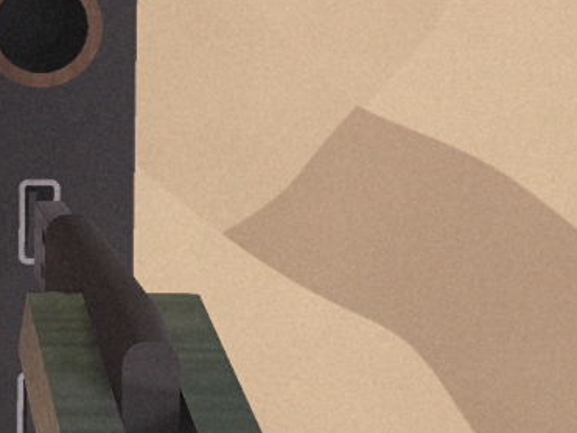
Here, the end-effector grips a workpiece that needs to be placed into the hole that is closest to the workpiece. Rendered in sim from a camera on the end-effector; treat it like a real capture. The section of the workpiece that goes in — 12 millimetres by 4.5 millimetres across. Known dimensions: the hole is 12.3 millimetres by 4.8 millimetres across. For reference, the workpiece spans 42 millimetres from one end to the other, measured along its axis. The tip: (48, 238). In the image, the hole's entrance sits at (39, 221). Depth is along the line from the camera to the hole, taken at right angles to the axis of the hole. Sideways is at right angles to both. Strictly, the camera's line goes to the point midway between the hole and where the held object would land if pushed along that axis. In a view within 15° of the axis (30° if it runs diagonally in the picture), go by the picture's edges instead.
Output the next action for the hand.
It's lined up and straight, so slide it straight in.
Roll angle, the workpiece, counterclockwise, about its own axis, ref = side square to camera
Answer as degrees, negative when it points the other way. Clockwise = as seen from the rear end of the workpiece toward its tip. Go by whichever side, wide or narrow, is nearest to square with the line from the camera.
-31
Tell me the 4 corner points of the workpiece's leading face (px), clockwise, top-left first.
(34, 200), (63, 200), (62, 275), (33, 275)
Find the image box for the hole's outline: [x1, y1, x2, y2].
[24, 184, 54, 258]
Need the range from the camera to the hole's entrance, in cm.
14.9 cm
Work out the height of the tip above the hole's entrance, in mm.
6.0 mm
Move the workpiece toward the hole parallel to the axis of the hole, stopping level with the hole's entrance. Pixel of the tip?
(38, 222)
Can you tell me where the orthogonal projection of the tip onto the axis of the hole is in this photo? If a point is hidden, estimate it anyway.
(48, 237)
